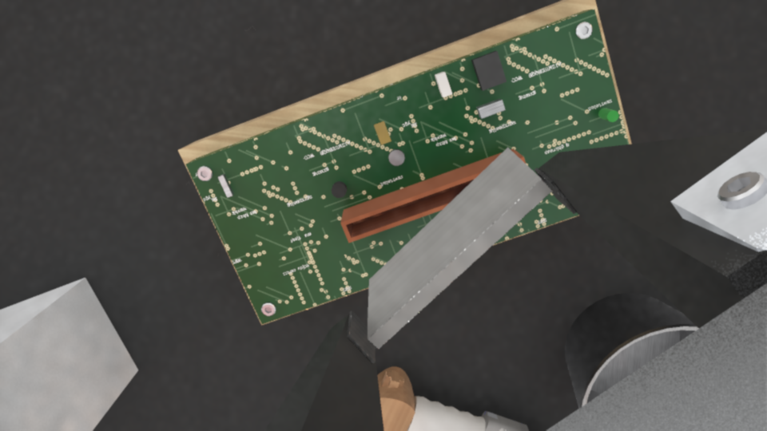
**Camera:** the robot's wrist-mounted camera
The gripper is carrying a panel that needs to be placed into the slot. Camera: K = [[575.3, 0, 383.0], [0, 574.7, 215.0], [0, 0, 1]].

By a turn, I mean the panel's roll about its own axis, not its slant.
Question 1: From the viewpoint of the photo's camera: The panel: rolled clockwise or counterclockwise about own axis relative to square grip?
counterclockwise
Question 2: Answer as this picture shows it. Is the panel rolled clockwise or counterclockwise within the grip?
counterclockwise
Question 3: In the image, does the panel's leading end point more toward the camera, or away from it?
away
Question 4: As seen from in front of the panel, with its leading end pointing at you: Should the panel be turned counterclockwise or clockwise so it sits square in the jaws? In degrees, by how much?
6° counterclockwise
